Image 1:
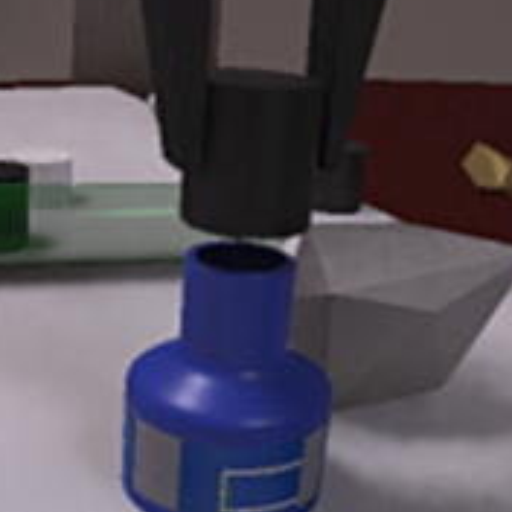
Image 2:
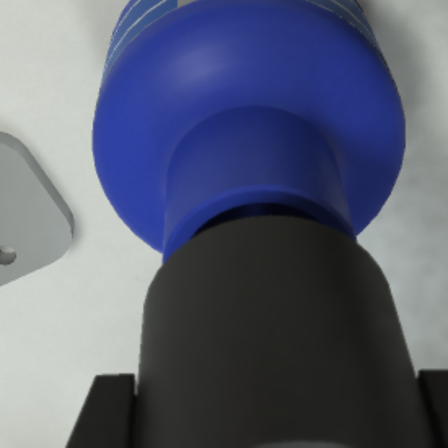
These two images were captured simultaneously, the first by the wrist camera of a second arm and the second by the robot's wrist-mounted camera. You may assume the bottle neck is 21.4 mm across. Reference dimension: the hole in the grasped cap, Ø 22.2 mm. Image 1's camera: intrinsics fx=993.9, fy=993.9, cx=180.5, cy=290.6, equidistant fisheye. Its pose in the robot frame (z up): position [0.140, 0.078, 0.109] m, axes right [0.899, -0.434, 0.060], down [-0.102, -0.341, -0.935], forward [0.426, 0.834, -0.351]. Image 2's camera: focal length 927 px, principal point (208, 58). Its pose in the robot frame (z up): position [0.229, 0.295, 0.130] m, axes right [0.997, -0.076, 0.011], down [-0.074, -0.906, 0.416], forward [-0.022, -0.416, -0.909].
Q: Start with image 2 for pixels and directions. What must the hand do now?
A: It's lined up and straight, so guide it straight on.
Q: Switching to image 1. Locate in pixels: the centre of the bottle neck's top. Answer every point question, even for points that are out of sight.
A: (240, 256)
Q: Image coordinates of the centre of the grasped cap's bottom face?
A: (244, 220)
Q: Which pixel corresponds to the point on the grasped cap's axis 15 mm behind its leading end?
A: (251, 142)
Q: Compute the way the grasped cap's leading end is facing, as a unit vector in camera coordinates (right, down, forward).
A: [-0.06, 0.93, 0.35]
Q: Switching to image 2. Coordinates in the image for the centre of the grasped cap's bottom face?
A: (267, 318)
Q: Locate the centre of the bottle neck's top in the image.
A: (261, 271)
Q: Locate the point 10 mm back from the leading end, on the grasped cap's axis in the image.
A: (275, 392)
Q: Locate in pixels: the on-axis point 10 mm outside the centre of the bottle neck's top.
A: (268, 335)
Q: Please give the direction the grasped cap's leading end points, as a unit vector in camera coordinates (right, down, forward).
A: [-0.01, -0.42, 0.91]
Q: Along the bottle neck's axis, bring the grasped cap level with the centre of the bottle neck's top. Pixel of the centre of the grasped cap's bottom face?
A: (263, 272)
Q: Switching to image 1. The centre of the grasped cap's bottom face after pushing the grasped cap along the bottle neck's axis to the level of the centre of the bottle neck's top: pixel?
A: (241, 257)
